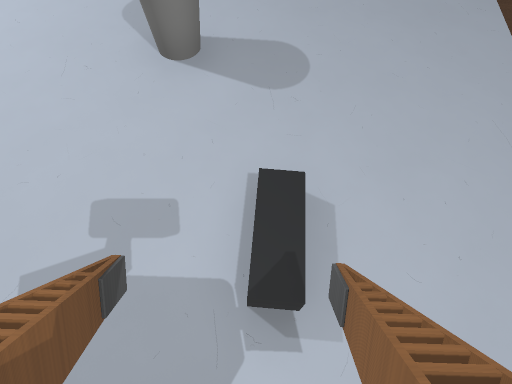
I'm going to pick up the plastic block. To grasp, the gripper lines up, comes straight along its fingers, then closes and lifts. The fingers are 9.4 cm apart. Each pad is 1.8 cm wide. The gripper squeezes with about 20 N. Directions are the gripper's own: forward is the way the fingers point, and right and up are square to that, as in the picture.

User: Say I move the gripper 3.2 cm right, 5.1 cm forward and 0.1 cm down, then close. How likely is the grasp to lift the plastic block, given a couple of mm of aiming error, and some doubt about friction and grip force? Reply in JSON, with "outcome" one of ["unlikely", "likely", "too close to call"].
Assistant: {"outcome": "likely"}

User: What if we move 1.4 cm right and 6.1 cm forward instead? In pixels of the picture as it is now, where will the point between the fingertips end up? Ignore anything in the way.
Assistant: (258, 229)

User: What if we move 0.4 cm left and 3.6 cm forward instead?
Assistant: (226, 244)

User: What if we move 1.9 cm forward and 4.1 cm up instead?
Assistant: (233, 181)
